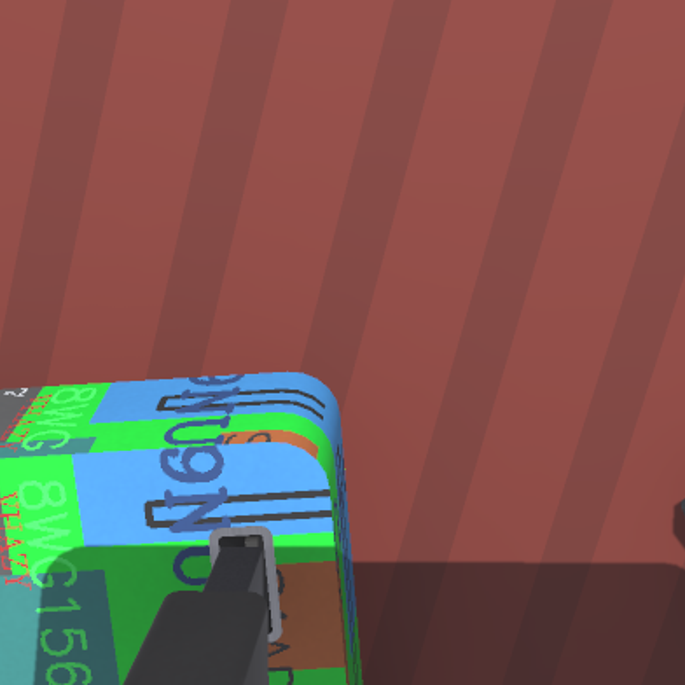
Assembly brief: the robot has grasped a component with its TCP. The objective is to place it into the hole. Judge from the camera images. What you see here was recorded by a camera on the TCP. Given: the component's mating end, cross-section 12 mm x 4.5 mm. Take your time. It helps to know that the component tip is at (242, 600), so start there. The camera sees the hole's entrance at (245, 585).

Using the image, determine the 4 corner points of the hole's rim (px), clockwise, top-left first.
(217, 536), (262, 533), (272, 633), (229, 636)
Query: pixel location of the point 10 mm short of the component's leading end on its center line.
(221, 659)
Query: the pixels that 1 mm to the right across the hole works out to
9.3
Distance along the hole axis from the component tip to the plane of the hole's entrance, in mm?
2.3 mm
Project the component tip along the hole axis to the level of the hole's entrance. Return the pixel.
(245, 585)
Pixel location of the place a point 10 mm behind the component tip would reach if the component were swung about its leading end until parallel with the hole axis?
(225, 673)
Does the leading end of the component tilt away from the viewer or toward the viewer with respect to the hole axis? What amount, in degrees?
7.6° away
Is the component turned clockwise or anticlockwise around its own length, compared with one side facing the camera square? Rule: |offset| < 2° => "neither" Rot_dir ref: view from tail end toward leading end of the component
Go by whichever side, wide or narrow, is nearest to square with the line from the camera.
Anticlockwise
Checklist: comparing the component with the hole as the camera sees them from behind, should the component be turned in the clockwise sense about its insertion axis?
No
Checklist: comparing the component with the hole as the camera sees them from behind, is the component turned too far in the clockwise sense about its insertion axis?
Yes
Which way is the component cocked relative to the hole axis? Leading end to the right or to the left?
Right
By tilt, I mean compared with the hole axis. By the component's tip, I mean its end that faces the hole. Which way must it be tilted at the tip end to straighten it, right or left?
left
